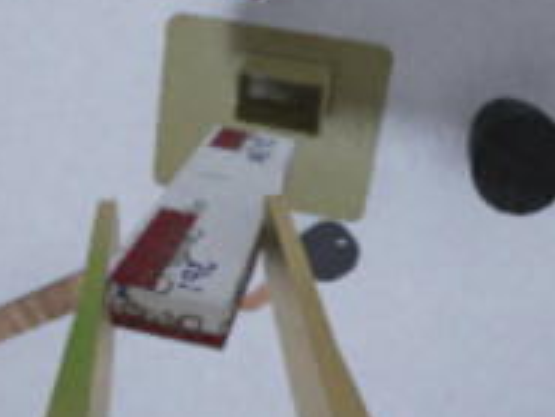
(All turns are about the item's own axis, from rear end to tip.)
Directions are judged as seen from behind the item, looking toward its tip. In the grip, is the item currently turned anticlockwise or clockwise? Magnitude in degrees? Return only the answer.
7° clockwise
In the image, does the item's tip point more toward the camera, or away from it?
Away
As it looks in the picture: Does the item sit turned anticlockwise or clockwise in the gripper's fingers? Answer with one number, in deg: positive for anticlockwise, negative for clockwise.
-7
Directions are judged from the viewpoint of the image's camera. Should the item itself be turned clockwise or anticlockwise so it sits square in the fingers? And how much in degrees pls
7° anticlockwise
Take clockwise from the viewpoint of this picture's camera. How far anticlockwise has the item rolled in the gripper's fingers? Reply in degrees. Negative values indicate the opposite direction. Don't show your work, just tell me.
-7
